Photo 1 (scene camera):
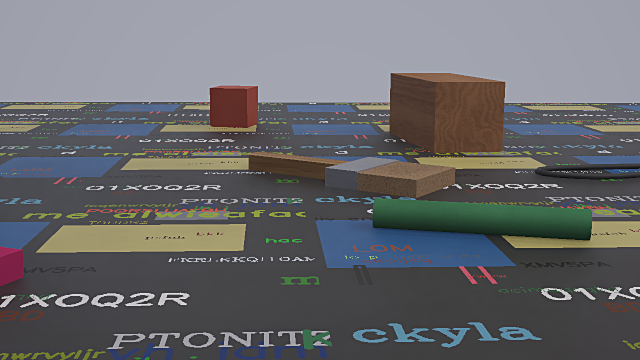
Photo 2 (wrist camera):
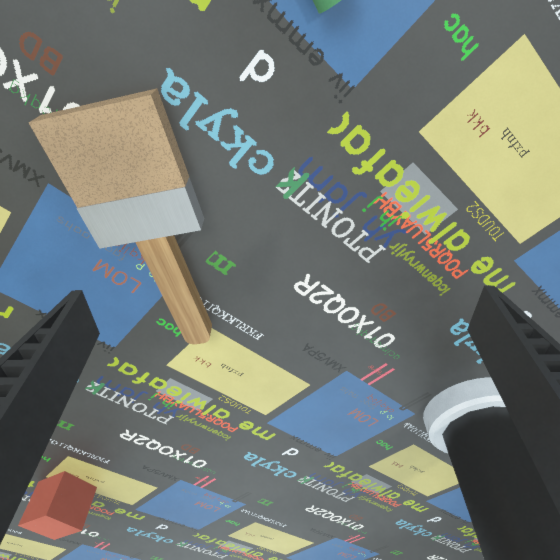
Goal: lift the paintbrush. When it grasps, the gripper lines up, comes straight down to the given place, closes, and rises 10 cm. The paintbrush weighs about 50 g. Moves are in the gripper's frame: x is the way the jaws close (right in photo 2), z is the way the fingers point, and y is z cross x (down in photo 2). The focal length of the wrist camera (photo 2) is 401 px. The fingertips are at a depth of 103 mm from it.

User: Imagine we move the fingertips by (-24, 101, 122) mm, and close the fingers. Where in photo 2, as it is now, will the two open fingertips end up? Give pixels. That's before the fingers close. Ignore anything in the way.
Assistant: (170, 299) and (321, 297)

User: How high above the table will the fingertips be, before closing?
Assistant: 6 mm

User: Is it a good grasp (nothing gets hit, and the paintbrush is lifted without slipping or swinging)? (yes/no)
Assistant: no

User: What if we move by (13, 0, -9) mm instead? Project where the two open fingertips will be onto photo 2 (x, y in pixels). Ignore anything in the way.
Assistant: (129, 337) and (541, 332)

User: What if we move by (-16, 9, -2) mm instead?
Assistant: (40, 342) and (409, 338)

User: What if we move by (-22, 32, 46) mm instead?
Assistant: (102, 295) and (351, 292)

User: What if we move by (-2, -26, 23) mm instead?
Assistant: (86, 180) and (464, 175)

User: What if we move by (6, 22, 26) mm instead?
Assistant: (155, 308) and (444, 305)

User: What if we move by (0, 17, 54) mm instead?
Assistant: (155, 251) and (408, 248)
